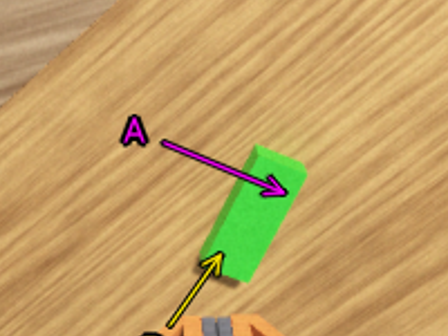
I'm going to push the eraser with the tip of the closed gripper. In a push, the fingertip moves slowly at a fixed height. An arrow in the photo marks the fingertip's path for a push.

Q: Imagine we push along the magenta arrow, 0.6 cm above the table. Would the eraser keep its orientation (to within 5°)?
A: No.
